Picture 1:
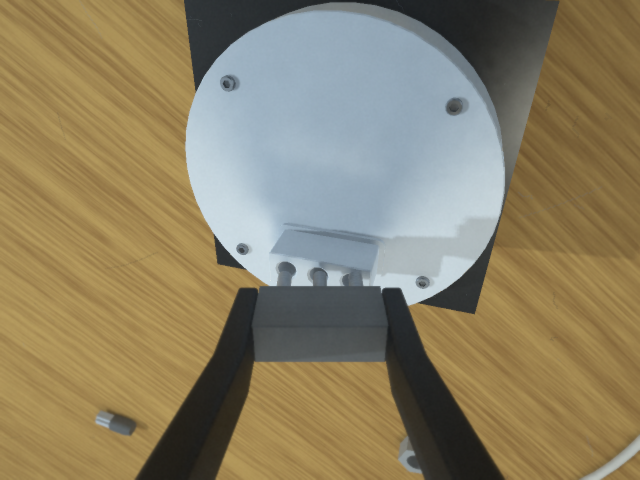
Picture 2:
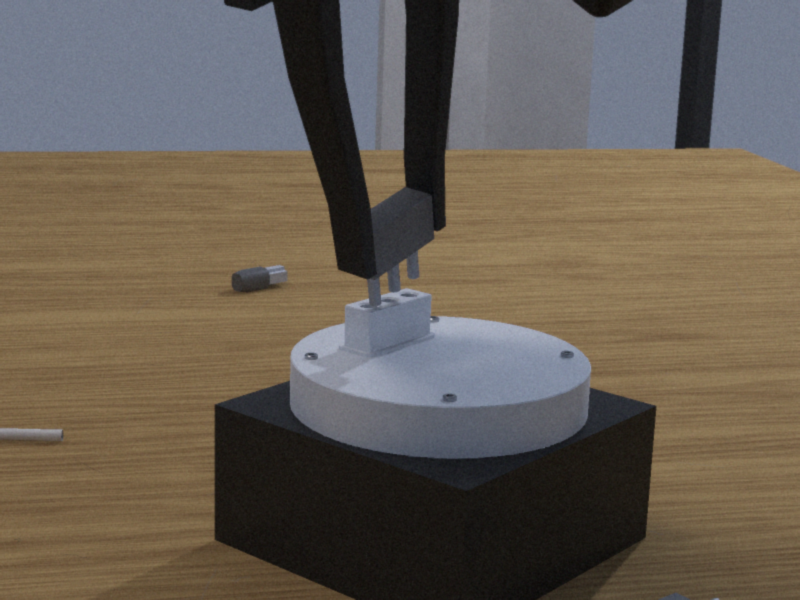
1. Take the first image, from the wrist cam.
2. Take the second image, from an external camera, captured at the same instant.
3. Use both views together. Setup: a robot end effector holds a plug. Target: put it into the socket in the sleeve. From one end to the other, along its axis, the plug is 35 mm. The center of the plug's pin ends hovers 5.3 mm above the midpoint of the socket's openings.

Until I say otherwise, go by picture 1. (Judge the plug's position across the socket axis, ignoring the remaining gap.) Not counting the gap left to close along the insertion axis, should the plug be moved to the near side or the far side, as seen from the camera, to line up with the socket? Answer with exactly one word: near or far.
far
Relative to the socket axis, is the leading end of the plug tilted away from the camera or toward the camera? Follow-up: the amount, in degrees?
11° away
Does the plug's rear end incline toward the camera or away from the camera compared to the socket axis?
Toward
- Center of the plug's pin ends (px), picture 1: (319, 276)
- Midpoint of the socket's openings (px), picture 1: (318, 276)
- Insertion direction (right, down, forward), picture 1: [0.27, -0.53, 0.80]
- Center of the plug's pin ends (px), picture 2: (394, 289)
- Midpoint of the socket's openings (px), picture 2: (389, 299)
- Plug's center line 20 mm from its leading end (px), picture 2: (391, 244)
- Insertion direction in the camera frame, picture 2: [-0.03, 0.96, 0.27]
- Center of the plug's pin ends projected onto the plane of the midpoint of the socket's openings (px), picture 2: (394, 302)
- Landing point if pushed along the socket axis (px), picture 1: (324, 267)
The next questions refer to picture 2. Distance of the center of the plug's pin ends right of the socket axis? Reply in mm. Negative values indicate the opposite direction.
2
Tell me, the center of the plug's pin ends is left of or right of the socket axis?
Right
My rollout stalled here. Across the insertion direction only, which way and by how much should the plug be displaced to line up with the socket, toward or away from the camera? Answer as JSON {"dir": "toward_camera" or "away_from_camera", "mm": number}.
{"dir": "away_from_camera", "mm": 4}
